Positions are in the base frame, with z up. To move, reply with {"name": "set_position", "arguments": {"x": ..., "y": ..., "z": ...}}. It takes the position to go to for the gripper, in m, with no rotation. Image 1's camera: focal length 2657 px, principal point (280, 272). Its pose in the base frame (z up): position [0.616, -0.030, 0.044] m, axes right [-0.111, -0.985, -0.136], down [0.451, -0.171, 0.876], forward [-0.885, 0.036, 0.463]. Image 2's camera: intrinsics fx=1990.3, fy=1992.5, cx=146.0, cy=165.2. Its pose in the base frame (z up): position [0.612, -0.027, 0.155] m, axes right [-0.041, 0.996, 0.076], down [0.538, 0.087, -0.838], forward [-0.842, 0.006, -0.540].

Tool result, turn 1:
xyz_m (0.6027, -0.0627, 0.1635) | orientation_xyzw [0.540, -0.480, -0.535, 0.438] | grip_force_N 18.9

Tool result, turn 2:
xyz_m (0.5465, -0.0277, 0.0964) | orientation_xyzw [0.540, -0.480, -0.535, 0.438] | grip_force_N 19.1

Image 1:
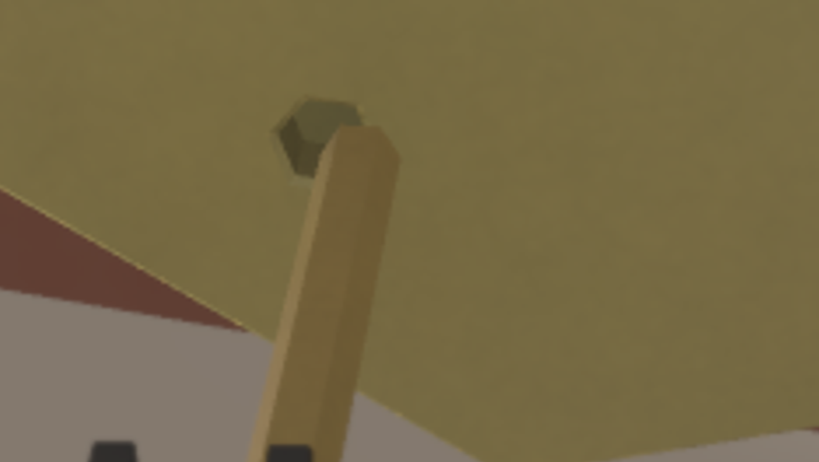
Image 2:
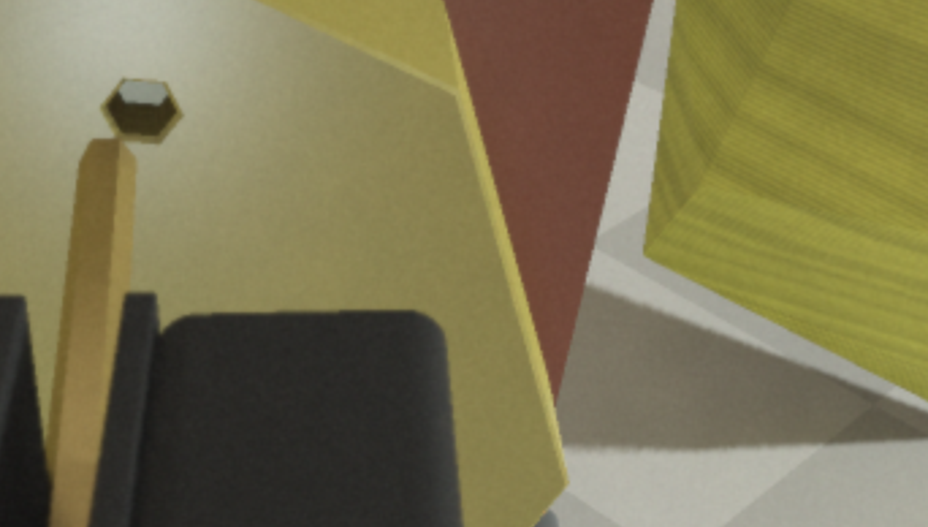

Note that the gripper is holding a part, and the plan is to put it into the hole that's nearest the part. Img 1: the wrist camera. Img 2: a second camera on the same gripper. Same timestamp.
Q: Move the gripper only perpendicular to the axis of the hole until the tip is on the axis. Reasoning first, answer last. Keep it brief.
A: Now at (0.5465, -0.0277, 0.0964)
Move by (0.0000, 0.0017, 0.0015)
x: 0.5465 + 0.0000 = 0.5465
y: -0.0277 + 0.0017 = -0.0260
z: 0.0964 + 0.0015 = 0.0979
Answer: {"name": "set_position", "arguments": {"x": 0.5465, "y": -0.0260, "z": 0.0979}}

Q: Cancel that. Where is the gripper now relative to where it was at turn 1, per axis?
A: (-0.0562, 0.0350, -0.0671)

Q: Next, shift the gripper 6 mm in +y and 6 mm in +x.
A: {"name": "set_position", "arguments": {"x": 0.5525, "y": -0.0217, "z": 0.0964}}
